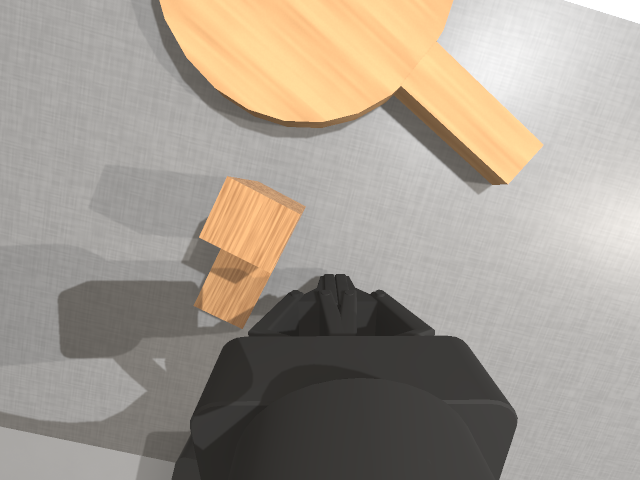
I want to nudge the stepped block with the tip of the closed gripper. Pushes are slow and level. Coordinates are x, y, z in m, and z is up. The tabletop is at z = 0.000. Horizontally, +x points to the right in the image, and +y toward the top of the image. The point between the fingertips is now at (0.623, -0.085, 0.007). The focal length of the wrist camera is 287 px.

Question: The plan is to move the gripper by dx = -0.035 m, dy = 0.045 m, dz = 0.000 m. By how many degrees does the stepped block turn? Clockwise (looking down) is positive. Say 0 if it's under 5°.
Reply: -26

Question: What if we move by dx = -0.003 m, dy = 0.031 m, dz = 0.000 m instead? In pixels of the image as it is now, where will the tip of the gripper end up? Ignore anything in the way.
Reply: (329, 239)

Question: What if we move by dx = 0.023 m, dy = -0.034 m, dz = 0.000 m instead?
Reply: (371, 346)

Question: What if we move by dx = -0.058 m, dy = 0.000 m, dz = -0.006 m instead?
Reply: (237, 289)

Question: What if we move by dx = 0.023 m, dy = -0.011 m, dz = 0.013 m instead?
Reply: (378, 319)
